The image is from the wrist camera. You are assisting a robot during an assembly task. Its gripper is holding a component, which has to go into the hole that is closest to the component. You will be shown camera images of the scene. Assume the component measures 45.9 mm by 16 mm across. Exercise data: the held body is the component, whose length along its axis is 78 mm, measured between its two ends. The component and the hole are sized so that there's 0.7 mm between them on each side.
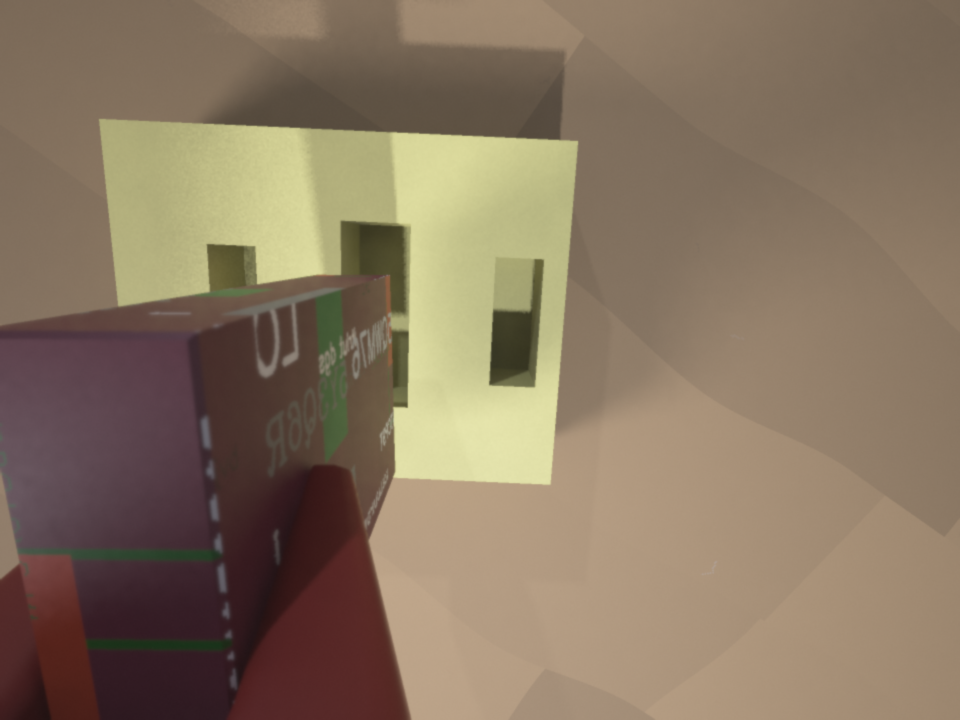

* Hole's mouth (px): x=375, y=317
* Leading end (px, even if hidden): x=358, y=376
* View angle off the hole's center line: 14°
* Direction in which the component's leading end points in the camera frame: [0.01, -0.21, 0.98]
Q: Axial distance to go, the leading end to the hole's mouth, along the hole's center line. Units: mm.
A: Unclear when looking along the axis: roughly 5 to 19 mm. A side view would settle it.
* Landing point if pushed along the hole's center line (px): x=373, y=361
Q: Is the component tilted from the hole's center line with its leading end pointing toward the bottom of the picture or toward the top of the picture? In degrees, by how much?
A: 0°
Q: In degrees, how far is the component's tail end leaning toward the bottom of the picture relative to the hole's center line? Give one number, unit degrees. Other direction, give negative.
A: 0
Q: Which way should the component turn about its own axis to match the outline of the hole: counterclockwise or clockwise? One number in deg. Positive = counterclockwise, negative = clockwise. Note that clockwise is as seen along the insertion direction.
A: -2
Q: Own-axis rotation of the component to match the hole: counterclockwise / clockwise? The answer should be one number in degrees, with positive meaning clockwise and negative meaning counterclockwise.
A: 2
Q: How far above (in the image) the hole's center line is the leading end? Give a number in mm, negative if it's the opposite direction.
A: -11
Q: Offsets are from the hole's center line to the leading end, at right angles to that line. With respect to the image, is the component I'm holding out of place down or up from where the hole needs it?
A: down
